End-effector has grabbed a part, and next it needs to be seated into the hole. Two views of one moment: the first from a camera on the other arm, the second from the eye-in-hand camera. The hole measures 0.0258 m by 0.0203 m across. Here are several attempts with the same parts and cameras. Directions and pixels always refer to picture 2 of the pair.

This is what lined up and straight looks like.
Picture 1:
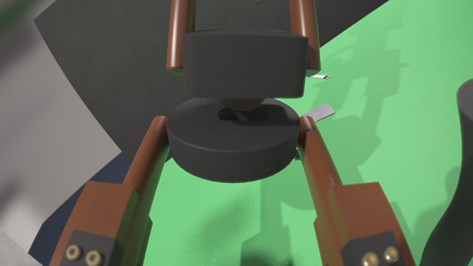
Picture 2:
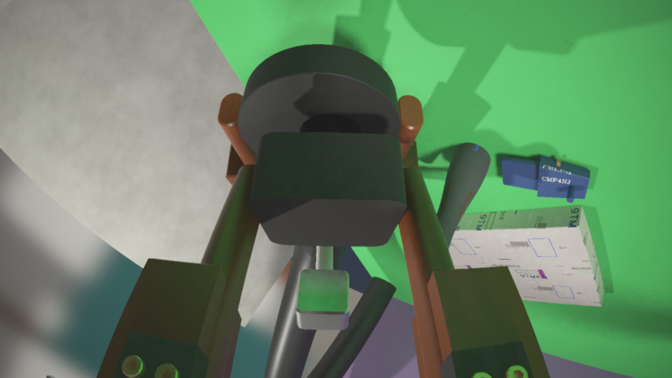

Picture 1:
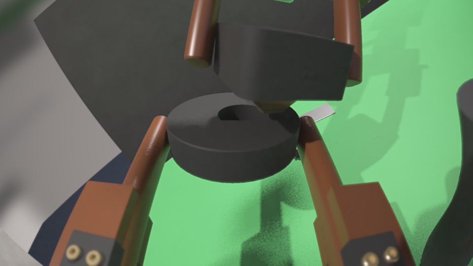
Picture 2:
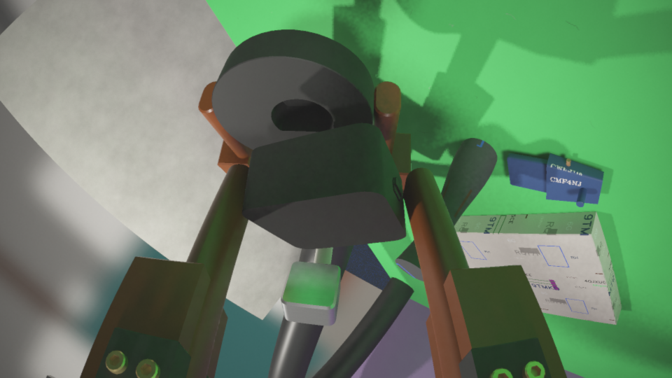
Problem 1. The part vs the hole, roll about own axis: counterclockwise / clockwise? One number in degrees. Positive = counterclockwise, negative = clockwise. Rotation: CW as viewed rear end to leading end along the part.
18
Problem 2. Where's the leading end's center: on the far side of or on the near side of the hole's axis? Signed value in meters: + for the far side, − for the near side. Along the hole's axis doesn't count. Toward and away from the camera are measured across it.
0.0033
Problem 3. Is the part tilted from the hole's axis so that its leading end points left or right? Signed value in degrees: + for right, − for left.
-5
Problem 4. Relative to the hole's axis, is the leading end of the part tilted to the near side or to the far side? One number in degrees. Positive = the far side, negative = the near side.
1
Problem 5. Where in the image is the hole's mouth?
[301, 120]
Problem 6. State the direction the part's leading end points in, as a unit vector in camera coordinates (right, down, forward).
[0.02, -0.89, 0.46]

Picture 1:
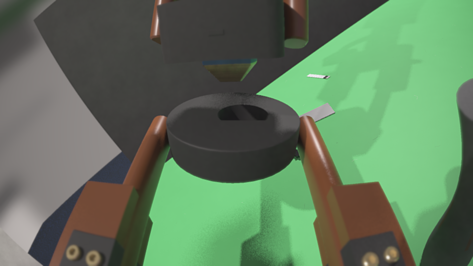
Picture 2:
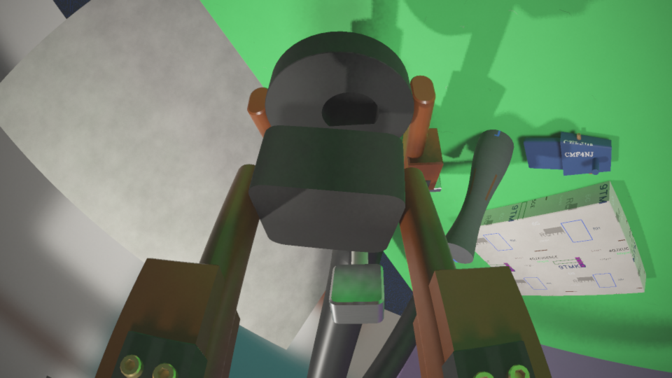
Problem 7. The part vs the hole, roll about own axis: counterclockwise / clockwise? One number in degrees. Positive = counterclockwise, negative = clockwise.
-8
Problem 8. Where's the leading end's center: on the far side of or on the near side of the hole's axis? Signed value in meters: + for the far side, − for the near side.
-0.0008
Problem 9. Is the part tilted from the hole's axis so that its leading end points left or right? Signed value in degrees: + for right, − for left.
4
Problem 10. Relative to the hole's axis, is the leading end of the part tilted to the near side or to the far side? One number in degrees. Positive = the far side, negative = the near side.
0
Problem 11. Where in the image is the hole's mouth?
[350, 113]
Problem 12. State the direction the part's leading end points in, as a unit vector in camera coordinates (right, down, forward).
[0.09, -0.85, 0.52]

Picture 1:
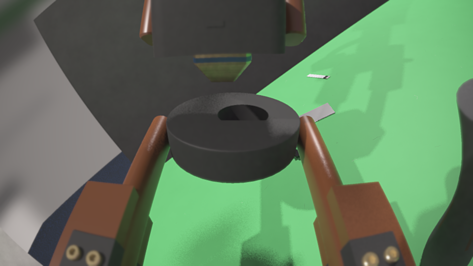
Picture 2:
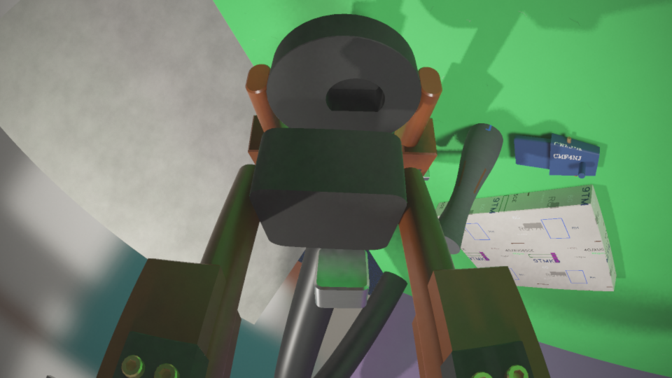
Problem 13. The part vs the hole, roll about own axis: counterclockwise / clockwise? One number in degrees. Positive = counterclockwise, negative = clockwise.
-1
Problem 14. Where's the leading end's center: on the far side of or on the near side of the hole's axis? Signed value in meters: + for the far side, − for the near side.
0.0049
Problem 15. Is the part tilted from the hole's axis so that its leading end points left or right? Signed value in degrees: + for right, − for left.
1
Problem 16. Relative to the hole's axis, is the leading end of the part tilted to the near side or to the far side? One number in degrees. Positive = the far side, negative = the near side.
3
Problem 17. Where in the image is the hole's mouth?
[355, 100]
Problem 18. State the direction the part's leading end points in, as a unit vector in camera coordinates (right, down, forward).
[0.04, -0.86, 0.51]
